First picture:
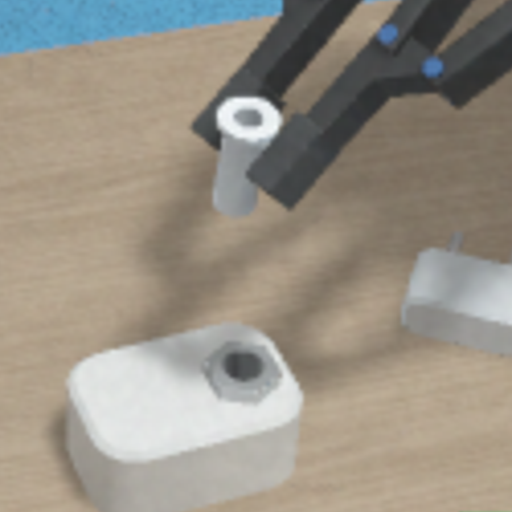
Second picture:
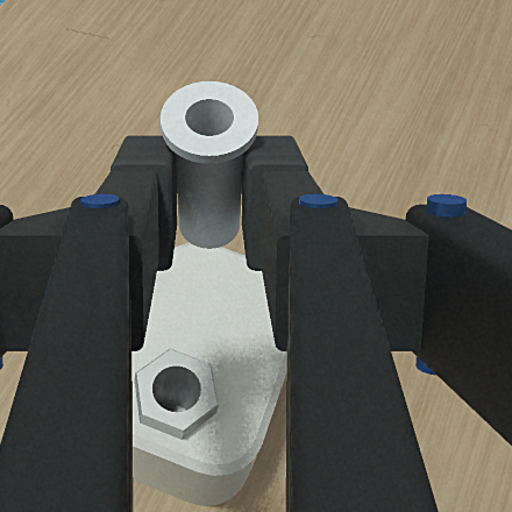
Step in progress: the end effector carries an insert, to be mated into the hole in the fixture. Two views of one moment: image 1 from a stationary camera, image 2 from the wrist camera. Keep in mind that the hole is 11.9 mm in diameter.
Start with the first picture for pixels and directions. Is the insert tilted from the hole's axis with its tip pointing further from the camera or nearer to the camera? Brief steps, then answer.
If it were straight, the insert would be seen about 49° from end-on
It's seen about 45° from end-on
Its top leans 49 - 45 = 4° nearer to the camera, so its tip points further from the camera
So: Further

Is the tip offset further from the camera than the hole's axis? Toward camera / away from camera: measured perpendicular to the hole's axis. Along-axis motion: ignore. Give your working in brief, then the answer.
The first picture: tip at (234, 201), hole at (243, 365)
The second picture: tip at (209, 222), hole at (176, 388)
Let g be the gap along the axis, d the offset away from the first picture's camera, and s the offset to the right in the first picture
s ≈ -5.6 mm
In the first picture it looks 42.0 mm out along the axis: 0.7 g + 0.72 d = 42.0
In the second picture it looks 30.7 mm out along the axis: 0.39 g - 0.57 d - 0.72 s = 30.7
Solving: g = 63.5 mm, d = -3.4 mm
So: No

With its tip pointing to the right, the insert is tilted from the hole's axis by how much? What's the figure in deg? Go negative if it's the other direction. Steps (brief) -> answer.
Tip at (234, 201)
20 mm back along its center line: (244, 146)
If it were straight, that would be at (239, 141)
The difference has a component of 5.3 px to the right
At about 4.01 px/mm, that's 5.3 / 4.01 = 1.3 mm
Its top leans asin(1.3 / 20) = 4° that way, so its tip points to the left
So: -4
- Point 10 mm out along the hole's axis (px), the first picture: (245, 340)
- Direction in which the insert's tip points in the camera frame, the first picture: [-0.06, 0.72, 0.69]
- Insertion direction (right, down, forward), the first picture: [0.00, 0.78, 0.63]
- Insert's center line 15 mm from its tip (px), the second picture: (209, 174)
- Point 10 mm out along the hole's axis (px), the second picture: (179, 371)
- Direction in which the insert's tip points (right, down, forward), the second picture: [0.00, 0.58, 0.81]
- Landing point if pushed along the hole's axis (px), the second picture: (184, 364)
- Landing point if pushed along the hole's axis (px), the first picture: (221, 372)
